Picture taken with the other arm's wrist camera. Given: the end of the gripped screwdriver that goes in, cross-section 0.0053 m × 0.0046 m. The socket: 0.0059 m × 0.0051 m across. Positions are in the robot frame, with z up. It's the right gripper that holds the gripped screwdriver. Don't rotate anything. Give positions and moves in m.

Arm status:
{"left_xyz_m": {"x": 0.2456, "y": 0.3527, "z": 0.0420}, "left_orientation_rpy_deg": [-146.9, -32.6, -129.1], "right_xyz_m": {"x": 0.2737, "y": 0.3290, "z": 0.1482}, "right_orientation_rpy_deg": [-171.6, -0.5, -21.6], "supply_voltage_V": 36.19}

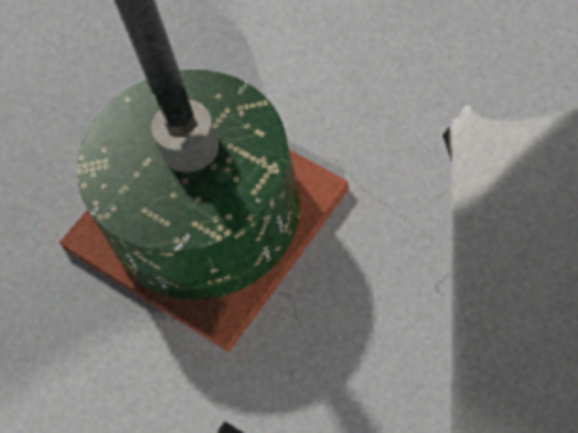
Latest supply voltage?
36.19 V
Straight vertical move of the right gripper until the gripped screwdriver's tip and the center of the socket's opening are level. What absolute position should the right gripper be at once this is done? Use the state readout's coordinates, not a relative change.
{"x": 0.2737, "y": 0.3290, "z": 0.1446}
